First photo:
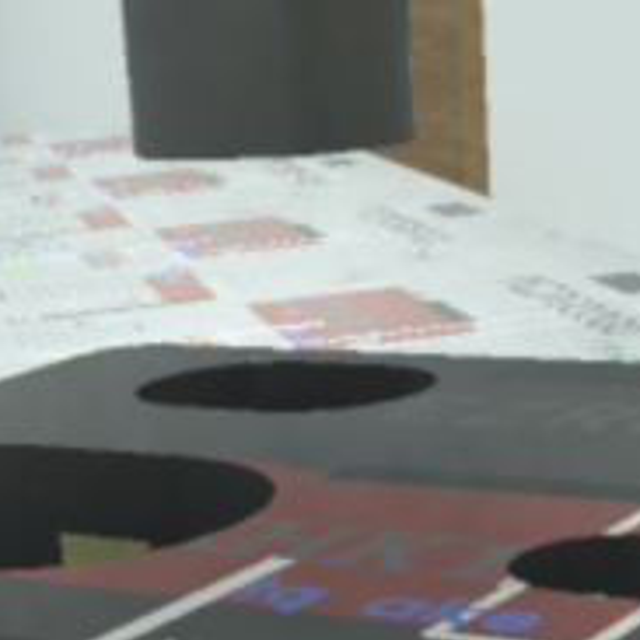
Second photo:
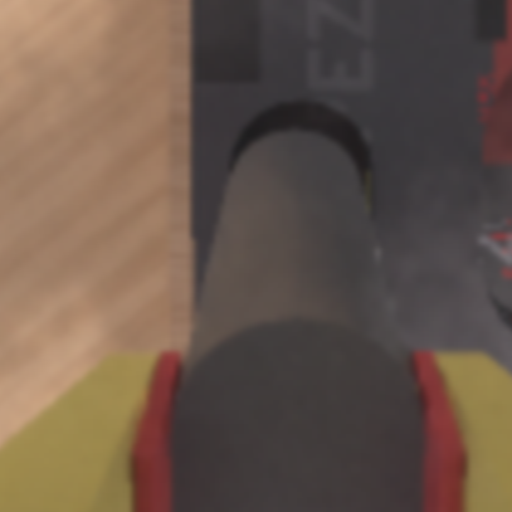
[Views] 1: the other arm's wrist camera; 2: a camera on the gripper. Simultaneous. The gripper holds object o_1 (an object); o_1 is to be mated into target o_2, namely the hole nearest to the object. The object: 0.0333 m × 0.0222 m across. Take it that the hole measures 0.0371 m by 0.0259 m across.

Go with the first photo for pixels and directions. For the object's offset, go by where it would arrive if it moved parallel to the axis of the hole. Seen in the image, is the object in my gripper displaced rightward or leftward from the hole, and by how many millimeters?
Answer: Rightward, 1 mm
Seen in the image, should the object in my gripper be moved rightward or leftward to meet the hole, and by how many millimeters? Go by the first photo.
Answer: Leftward, 1 mm
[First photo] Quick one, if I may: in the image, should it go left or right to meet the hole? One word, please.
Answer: left
